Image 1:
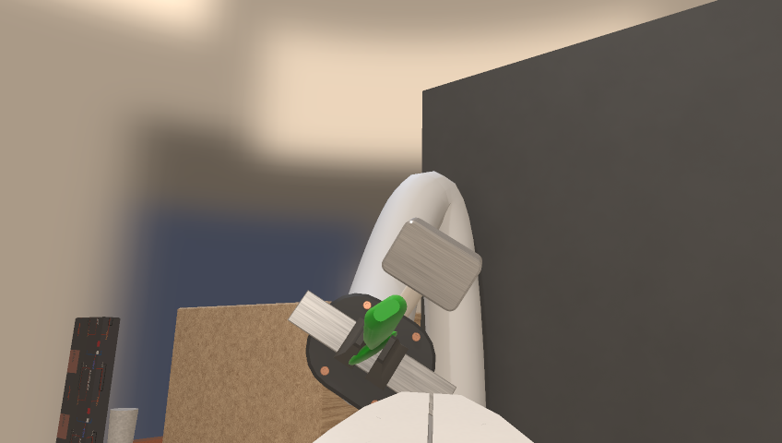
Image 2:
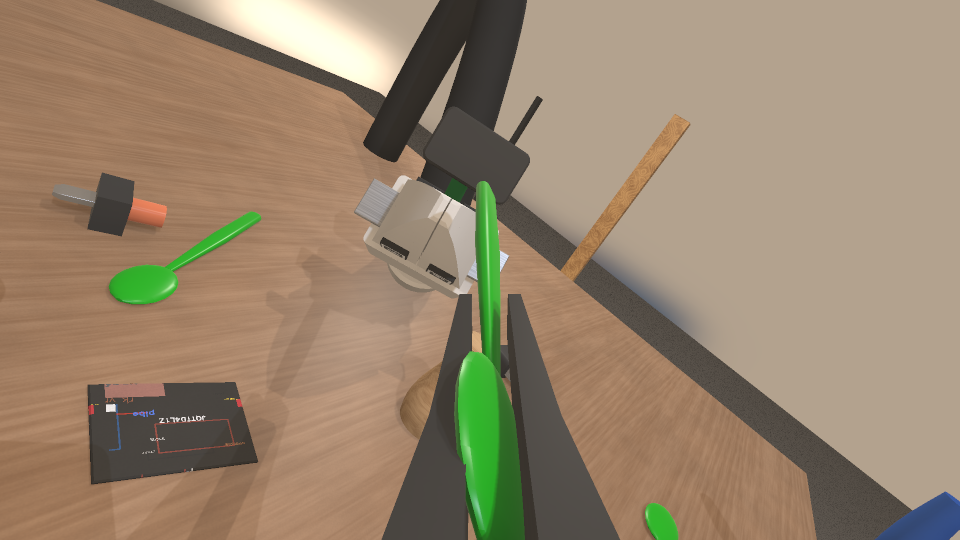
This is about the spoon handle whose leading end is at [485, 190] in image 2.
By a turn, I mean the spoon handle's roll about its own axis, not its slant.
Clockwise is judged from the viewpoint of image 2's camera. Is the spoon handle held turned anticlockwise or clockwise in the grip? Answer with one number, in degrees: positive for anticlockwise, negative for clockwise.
24.6
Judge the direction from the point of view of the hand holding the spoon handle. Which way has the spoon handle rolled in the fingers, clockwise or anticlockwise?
Anticlockwise
